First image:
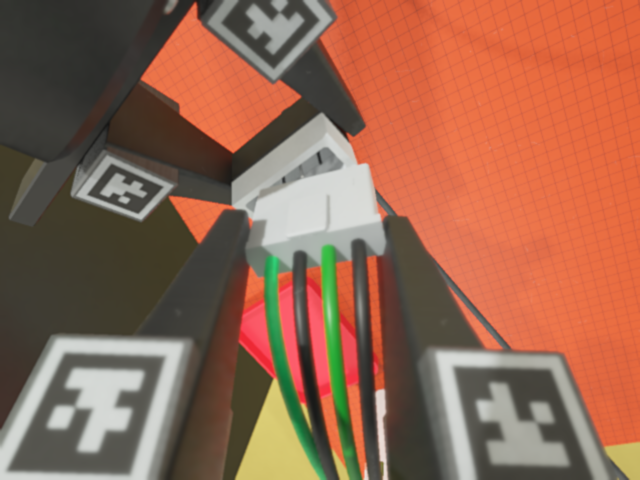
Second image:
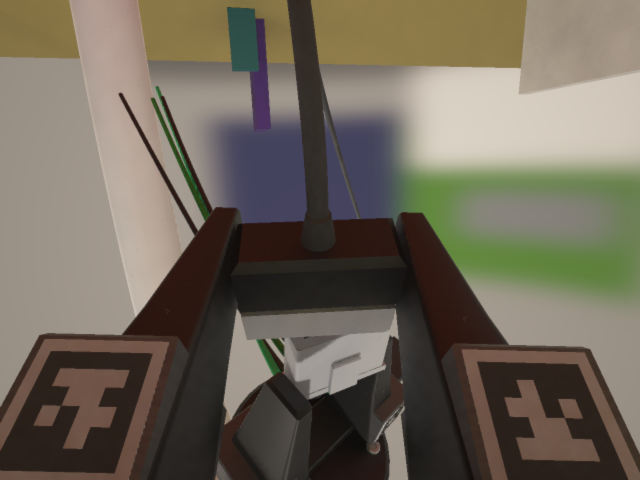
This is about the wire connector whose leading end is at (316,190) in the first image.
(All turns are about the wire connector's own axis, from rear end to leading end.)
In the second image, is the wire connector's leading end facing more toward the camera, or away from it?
Toward

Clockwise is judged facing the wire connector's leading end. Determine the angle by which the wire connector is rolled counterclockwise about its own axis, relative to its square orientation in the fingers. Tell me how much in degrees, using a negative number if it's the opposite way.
-19
